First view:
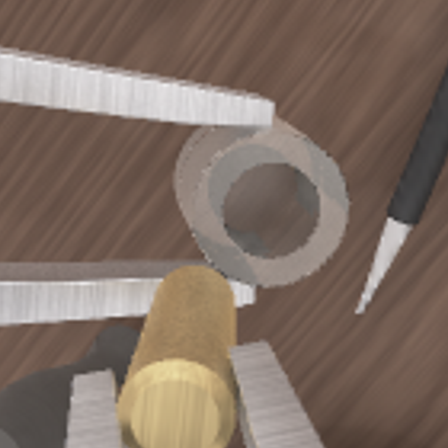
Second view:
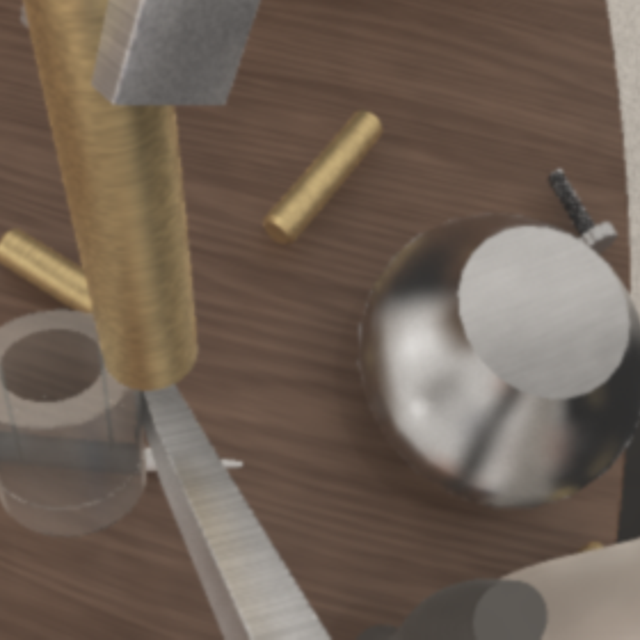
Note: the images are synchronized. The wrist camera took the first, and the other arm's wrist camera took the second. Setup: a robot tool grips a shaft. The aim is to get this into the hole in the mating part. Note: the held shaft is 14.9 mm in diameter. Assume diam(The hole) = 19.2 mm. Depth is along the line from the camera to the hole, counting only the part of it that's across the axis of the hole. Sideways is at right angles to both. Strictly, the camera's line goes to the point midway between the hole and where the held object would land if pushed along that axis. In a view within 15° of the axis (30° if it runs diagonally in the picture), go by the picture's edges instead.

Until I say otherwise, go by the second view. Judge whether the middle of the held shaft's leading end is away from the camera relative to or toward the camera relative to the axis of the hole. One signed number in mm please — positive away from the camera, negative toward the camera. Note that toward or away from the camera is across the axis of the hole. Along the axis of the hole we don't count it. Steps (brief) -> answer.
The second view: tip at (151, 359), hole at (51, 364)
The first view: tip at (194, 302), hole at (272, 211)
Let g be the gap along the axis, d the offset away from the second view's camera, and s the offset to the right in the second view
s ≈ 16.9 mm
In the second view it looks -2.1 mm out along the axis: 0.72 g + 0.69 d - 0.05 s = -2.1
In the first view it looks -21.7 mm across the axis (right is positive): 0.65 d - 0.76 s = -21.7
Solving: g = 11.3 mm, d = -13.6 mm
=> -13.6

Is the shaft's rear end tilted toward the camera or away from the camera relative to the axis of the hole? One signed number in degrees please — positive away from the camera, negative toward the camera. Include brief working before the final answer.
If it were straight, the shaft would be seen about 45° from end-on
It's seen about 36° from end-on
Its rear end leans 45 - 36 = 9° toward the camera, so its tip points away from the camera
=> -9
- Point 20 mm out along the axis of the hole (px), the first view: (292, 234)
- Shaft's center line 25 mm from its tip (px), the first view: (189, 333)
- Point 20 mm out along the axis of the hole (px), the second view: (36, 279)
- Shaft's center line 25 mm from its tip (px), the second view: (135, 254)
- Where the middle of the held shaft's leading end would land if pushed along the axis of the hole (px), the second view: (154, 406)
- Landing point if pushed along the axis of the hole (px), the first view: (188, 285)

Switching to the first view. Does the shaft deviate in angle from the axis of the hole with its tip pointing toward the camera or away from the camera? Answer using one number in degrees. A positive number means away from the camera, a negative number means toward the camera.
9
